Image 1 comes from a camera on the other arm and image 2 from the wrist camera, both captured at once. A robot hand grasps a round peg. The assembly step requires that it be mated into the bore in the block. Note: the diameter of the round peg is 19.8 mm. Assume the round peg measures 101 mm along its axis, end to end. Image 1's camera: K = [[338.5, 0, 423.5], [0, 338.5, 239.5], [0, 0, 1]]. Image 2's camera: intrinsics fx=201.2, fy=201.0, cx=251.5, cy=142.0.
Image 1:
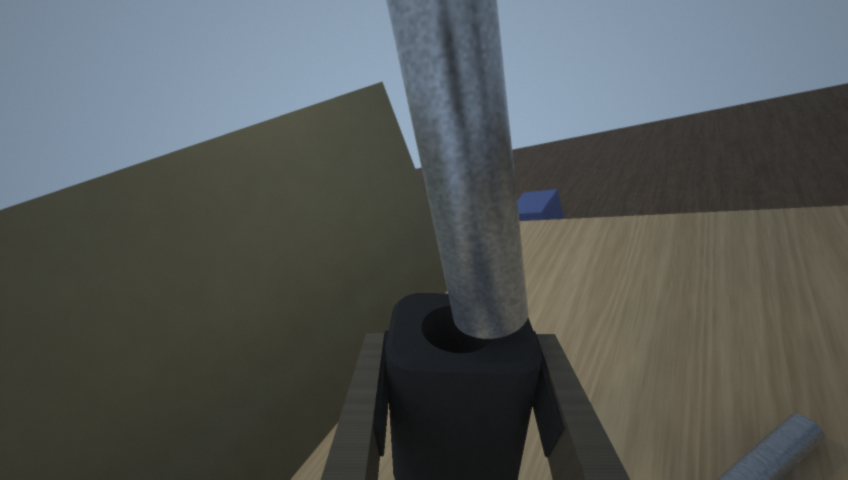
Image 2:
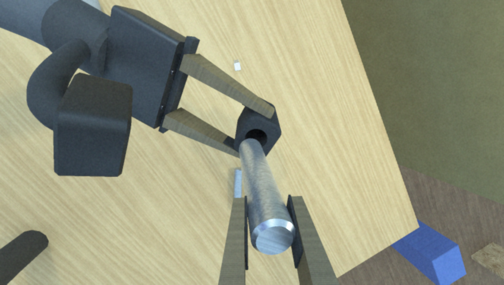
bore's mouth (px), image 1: [457, 327]
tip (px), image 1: [490, 319]
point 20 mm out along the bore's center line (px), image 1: [460, 264]
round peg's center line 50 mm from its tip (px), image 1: [461, 129]
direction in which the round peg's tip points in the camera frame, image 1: [0.20, 0.90, 0.40]
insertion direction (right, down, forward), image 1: [0.00, 0.90, 0.43]
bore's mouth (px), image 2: [256, 138]
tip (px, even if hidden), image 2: [249, 148]
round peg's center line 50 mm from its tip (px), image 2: [257, 177]
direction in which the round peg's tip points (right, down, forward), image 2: [-0.11, -0.36, 0.93]
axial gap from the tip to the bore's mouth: 0.42 cm
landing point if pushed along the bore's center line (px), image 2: [250, 145]
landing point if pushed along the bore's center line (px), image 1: [489, 331]
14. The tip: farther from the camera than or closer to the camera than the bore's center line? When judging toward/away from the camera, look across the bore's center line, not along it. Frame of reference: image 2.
farther
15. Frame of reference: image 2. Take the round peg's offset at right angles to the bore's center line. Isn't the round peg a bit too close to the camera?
No
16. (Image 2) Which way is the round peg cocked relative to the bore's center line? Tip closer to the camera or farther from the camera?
farther
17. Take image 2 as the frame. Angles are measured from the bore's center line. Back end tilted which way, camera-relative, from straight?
Toward the camera.
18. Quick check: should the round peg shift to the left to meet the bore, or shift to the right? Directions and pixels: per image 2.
It should shift to the right.
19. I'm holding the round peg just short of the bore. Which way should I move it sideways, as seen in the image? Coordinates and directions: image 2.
Right.
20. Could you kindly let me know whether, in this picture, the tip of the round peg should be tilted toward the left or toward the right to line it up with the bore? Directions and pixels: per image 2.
The tip should be tilted toward the right.
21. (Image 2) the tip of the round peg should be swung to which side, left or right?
right
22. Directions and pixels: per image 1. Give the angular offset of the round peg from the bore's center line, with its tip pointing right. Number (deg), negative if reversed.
+12
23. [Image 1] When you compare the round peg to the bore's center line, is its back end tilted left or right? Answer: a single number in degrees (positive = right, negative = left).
-12
